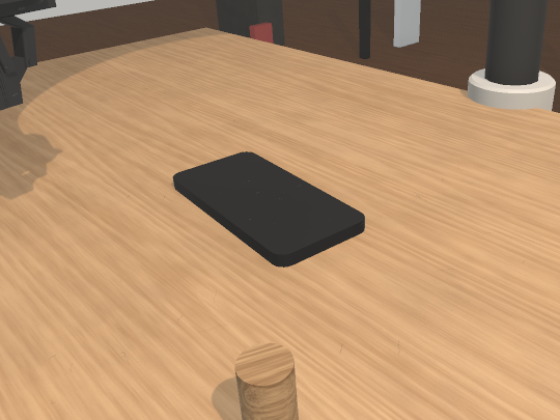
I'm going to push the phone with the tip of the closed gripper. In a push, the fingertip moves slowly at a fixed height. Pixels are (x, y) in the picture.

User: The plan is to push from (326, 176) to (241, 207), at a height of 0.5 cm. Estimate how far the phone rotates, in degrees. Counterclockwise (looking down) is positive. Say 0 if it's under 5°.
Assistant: 0
